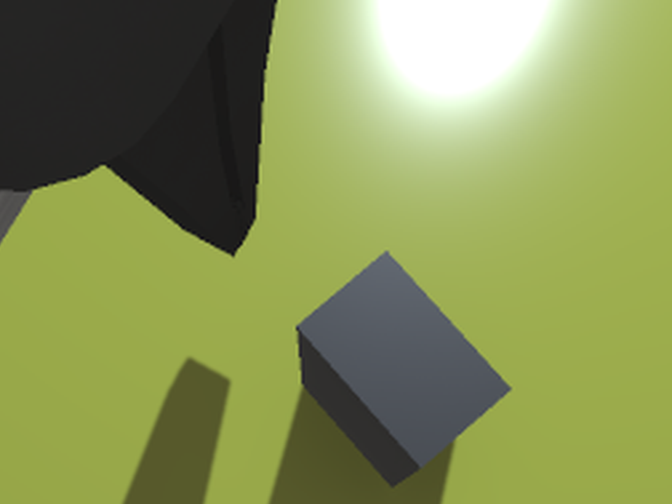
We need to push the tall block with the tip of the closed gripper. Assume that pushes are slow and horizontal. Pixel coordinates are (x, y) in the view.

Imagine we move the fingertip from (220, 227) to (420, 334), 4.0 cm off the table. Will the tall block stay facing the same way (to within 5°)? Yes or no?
No
